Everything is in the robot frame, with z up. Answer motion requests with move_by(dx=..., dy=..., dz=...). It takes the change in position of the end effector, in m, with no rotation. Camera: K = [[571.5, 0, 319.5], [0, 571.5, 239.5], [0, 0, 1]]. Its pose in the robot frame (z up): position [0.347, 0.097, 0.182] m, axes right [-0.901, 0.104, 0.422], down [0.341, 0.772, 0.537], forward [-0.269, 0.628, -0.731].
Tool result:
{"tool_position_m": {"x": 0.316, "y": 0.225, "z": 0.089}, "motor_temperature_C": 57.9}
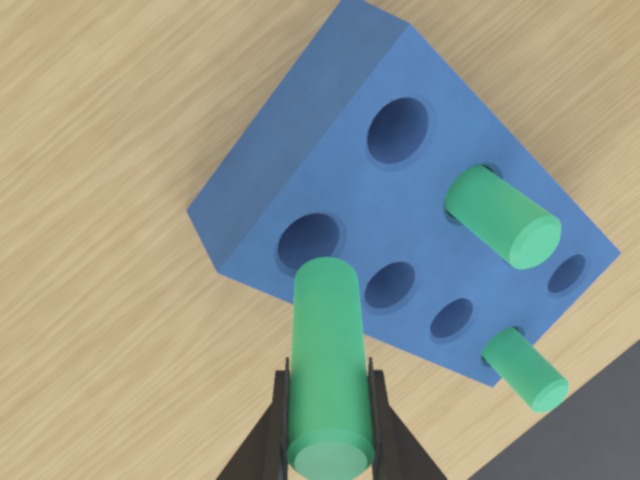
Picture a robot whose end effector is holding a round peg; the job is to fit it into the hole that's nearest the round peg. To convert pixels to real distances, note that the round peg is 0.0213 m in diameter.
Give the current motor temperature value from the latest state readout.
57.9 C
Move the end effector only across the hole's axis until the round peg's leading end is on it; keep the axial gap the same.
move_by(dx=0.000, dy=-0.008, dz=0.000)
